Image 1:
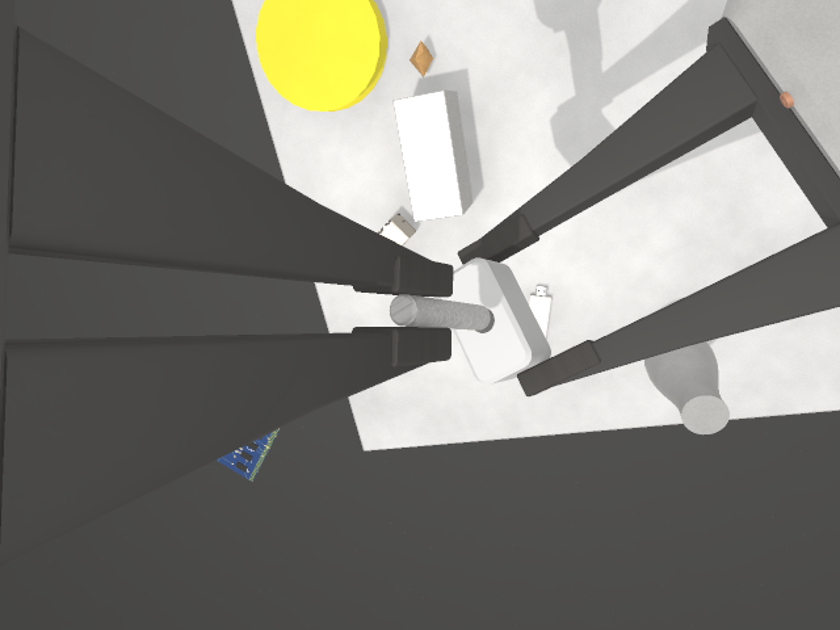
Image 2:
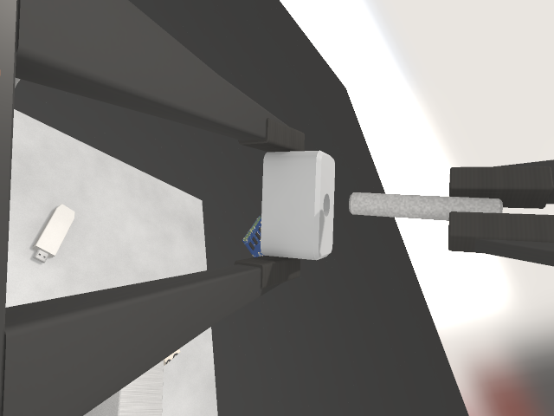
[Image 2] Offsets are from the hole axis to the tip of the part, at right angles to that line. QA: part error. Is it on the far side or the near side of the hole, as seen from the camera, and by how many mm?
Near side, 3.4 mm
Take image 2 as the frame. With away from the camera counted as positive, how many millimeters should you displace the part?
3.4 mm
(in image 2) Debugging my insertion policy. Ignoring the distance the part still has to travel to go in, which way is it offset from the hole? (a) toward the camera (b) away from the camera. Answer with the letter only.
a
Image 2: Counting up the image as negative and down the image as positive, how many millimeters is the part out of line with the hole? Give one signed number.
-1.0 mm
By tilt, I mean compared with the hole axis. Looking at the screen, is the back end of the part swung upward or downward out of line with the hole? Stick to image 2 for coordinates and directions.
downward
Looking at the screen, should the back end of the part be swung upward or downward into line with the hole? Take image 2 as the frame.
upward
